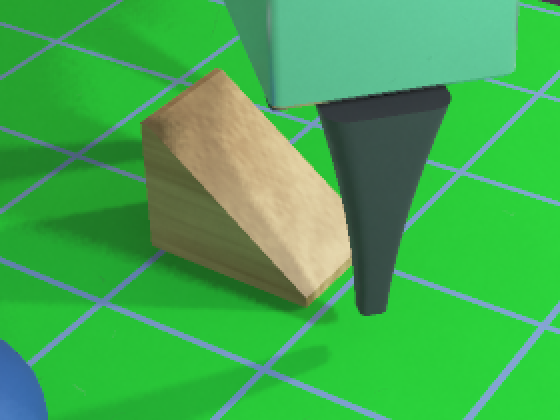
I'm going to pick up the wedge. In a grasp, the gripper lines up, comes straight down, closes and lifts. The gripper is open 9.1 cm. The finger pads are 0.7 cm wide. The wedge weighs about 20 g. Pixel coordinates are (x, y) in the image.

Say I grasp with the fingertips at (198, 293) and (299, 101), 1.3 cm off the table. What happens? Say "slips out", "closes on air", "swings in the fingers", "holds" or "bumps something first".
holds
